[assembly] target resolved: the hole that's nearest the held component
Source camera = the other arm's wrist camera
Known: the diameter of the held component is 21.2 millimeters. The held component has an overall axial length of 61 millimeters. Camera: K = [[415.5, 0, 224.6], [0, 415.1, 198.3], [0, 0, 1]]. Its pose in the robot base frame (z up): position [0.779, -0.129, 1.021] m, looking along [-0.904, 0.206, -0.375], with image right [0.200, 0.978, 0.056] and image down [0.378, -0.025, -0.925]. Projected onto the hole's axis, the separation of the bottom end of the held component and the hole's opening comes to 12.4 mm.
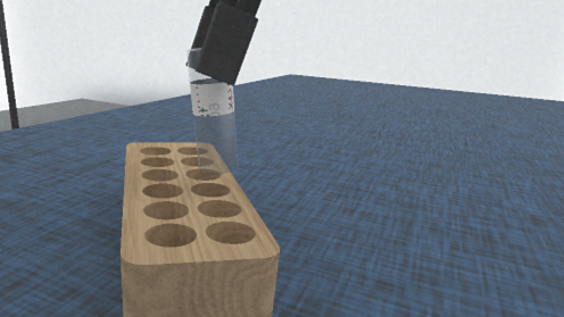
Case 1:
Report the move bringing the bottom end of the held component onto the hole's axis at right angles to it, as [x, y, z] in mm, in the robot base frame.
[-0.3, -3.9, 0.0]

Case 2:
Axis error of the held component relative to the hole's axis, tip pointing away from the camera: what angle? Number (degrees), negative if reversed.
+1.2

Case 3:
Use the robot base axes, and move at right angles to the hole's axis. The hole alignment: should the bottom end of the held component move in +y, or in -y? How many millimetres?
3.9 mm -y

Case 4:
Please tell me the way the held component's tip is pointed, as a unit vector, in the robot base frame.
[0.00, 0.14, -0.99]

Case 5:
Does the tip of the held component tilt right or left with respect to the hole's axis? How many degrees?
7.7° right

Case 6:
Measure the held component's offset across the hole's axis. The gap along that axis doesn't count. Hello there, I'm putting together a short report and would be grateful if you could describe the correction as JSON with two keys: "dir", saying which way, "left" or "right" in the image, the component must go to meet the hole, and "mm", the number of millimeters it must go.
{"dir": "left", "mm": 3.9}

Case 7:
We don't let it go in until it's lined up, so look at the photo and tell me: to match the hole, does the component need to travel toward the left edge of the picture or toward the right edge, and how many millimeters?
Toward the left edge, 3.9 mm

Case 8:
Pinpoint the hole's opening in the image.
(210, 189)

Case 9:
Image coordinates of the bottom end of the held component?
(218, 168)

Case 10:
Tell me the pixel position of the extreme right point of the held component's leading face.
(236, 166)

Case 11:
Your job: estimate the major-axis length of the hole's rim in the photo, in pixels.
40

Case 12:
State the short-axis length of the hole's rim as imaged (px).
14

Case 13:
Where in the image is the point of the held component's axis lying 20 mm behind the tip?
(215, 131)

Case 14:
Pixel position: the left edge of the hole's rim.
(190, 188)

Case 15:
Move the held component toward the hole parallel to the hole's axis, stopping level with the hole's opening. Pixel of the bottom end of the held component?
(217, 189)
